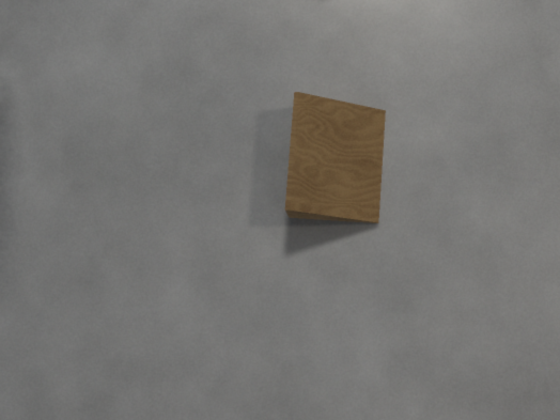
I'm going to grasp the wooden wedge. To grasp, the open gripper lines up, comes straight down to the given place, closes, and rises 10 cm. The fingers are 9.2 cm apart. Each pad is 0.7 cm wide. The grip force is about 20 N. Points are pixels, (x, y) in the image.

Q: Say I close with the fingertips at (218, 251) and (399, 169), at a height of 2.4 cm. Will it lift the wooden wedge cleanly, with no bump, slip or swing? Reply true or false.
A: false
